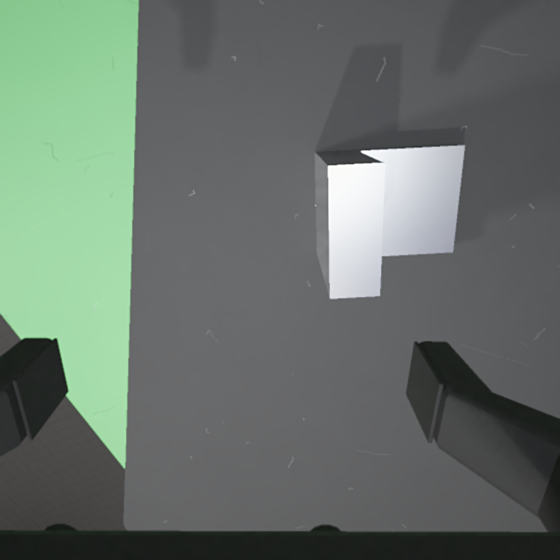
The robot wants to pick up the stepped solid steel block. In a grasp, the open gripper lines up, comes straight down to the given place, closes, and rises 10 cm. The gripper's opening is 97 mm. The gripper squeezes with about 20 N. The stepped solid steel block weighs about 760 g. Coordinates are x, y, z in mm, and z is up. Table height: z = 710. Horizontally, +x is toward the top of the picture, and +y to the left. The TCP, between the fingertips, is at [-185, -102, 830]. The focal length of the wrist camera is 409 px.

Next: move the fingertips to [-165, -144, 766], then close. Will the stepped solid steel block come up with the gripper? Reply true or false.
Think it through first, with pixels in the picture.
Open fingertips: [234, 233] and [471, 236]
Their height above the table: 56 mm
Way in: clear.
The fingers overlap it by 4 mm from their tips.
Width at the pads: 21 mm
Once gripped, the pads press on it head-on.
Weight: about 760 g
Center of mass: [363, 212], 11 mm horizontally from the middle of where it's gripped
The pads can hold that.
Answer: true
